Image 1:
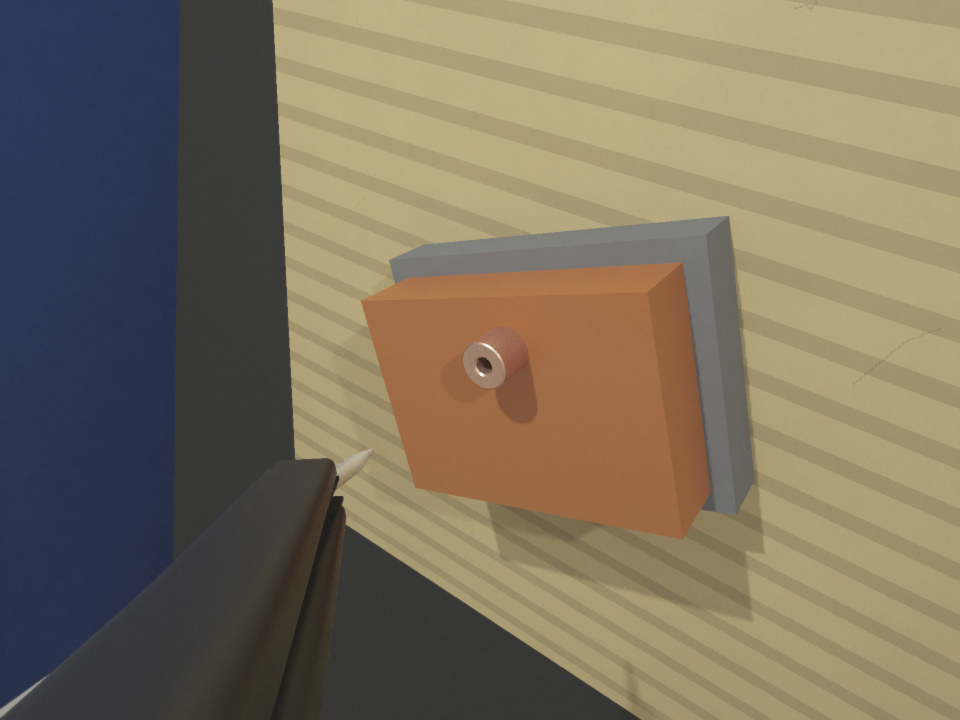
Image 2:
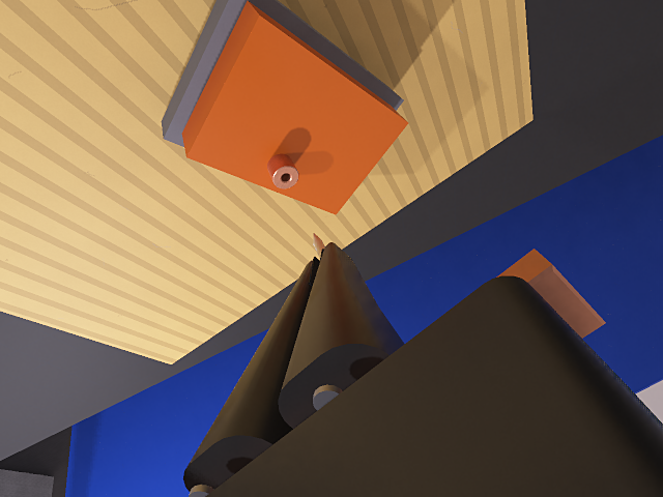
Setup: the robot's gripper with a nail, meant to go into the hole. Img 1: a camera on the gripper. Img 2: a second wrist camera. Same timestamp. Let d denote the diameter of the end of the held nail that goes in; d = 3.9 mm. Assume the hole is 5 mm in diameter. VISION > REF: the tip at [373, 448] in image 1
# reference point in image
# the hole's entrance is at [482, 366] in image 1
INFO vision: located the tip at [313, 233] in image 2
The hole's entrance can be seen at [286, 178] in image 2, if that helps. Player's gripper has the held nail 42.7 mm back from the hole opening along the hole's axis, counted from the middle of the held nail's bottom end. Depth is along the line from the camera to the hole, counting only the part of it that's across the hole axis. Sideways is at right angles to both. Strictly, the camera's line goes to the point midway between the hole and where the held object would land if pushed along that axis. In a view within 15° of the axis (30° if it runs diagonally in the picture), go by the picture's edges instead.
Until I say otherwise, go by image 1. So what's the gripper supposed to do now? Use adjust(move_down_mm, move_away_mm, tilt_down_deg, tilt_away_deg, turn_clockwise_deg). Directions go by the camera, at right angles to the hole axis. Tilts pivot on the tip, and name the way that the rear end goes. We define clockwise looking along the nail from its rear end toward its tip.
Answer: adjust(-0.5, 0.0, -1, 2, 0)
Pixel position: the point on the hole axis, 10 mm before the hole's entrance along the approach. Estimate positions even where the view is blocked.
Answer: [460, 382]
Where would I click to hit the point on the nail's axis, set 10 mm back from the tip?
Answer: [342, 473]
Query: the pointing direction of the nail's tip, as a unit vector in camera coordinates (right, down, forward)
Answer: [0.53, -0.40, 0.75]
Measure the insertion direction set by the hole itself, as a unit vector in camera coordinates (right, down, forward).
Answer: [0.56, -0.40, 0.72]
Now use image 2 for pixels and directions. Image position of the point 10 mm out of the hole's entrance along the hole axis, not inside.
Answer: [291, 189]
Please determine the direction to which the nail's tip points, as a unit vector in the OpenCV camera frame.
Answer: [-0.32, -0.67, 0.67]
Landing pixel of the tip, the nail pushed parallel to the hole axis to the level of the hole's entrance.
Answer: [286, 177]
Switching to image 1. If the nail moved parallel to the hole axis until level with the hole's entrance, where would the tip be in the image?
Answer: [484, 368]
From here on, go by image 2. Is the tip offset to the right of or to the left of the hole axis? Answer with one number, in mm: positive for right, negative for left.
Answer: +0.2
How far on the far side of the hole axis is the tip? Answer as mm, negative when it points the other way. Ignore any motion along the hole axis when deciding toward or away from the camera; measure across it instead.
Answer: -0.5
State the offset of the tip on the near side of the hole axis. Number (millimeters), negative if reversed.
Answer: +0.5
